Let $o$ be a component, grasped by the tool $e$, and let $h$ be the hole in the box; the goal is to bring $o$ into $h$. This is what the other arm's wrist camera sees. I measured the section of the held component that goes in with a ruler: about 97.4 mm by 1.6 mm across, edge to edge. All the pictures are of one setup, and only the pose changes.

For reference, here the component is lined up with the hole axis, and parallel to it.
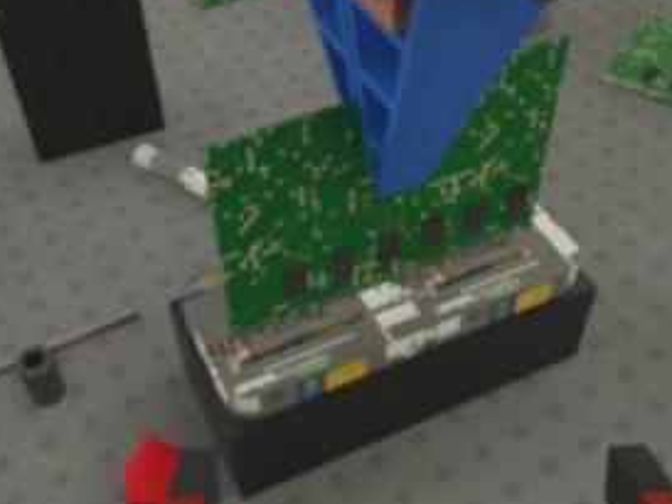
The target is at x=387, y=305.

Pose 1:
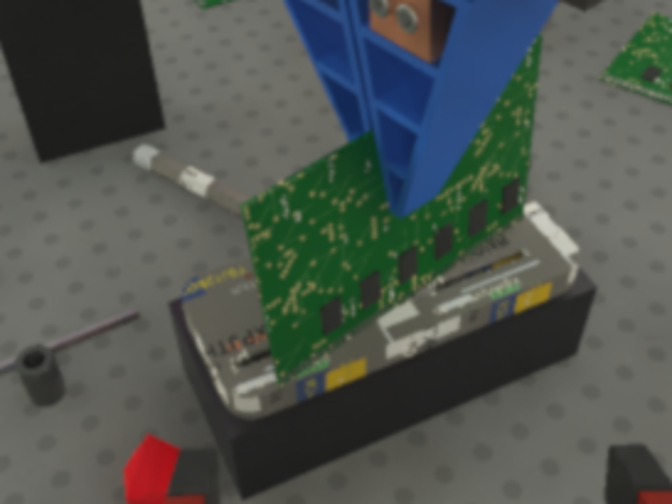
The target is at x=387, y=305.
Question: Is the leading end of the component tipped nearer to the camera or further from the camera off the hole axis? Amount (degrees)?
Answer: 1° nearer

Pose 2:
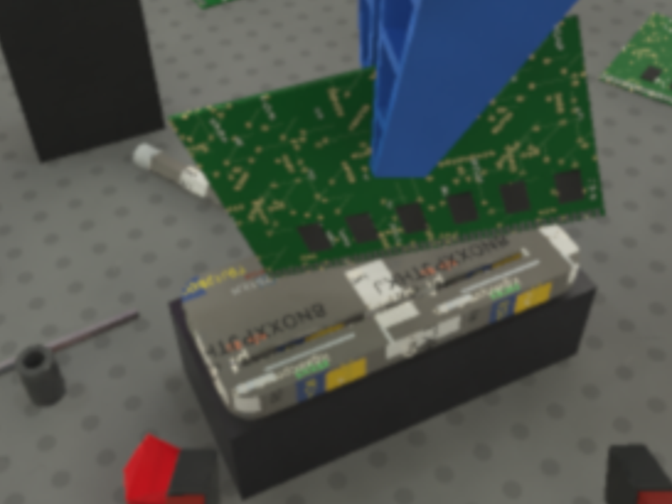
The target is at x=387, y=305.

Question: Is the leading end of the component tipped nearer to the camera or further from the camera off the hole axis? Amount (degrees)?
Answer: 7° further
